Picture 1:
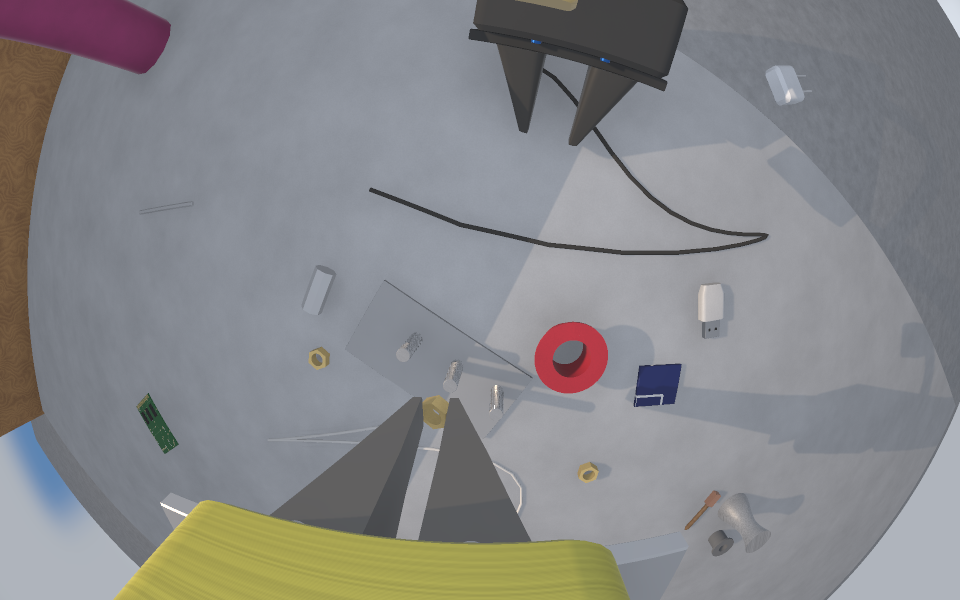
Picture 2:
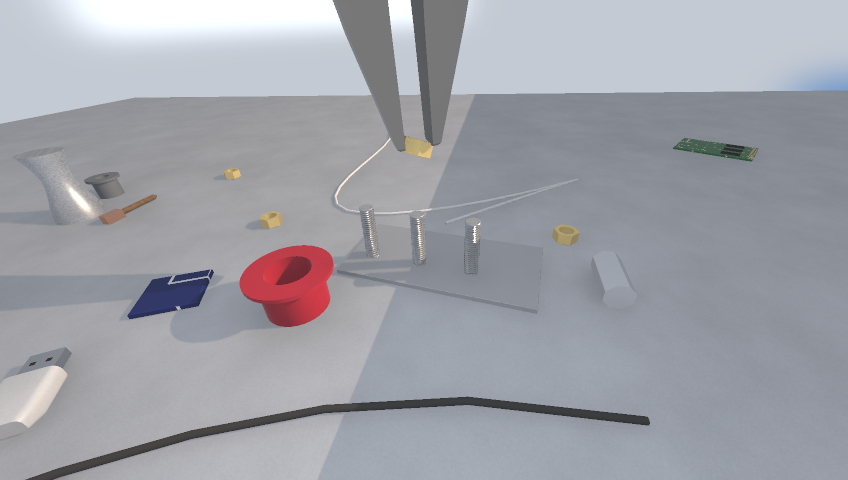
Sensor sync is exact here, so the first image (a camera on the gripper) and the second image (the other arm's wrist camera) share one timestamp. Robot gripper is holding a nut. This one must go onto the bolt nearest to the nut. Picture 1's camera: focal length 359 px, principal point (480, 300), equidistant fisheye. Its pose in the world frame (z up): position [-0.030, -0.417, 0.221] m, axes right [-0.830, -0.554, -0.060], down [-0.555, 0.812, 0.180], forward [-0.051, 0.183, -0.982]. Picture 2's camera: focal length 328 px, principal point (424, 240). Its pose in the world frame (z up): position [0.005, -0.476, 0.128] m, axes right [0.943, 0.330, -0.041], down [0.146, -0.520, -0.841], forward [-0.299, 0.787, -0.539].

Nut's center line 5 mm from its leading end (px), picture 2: (417, 143)

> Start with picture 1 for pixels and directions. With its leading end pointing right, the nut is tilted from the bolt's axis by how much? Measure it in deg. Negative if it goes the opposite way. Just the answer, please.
+16

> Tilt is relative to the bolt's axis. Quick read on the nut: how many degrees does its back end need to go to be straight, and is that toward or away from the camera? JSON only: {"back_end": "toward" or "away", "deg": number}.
{"back_end": "toward", "deg": 17}

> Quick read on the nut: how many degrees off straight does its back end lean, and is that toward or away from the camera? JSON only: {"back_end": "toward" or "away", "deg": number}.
{"back_end": "away", "deg": 17}
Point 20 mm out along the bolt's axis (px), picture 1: (444, 403)
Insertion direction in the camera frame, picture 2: [0.04, 0.84, 0.54]
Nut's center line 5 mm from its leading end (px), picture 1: (434, 414)
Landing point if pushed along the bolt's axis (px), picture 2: (418, 217)
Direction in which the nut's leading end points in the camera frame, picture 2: [-0.26, 0.92, 0.29]
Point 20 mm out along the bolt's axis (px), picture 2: (414, 177)
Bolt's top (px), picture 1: (449, 386)
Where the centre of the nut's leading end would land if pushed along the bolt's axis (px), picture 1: (450, 379)

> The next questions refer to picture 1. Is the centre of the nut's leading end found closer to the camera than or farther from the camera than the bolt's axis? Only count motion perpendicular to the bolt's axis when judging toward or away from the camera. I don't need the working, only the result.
Closer

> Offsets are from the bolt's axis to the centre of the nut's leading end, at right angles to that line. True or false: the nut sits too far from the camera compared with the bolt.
False
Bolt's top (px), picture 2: (416, 213)
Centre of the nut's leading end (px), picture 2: (414, 154)
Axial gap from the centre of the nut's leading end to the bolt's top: 32 mm
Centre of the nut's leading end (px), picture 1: (440, 407)
